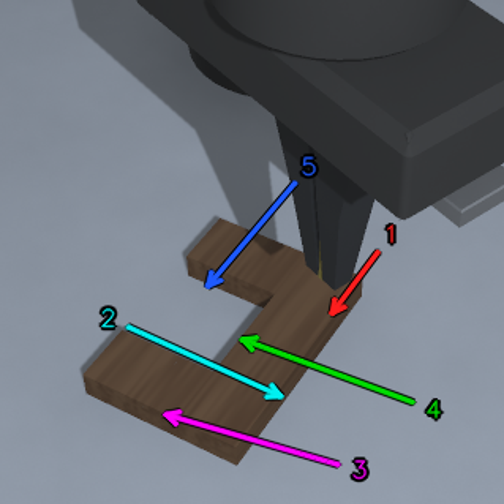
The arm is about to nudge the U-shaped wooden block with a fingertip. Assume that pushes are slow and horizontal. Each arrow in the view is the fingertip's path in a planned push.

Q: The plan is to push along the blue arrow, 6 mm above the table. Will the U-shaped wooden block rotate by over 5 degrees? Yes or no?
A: Yes
